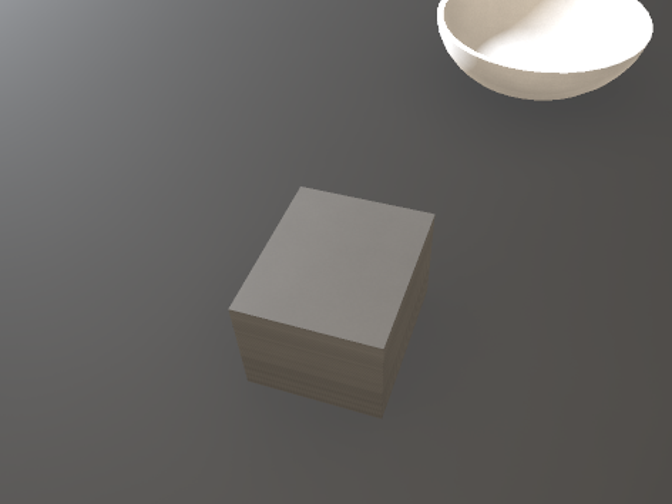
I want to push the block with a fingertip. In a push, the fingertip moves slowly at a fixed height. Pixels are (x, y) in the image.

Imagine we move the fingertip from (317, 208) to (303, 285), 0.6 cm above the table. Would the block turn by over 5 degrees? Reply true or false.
true
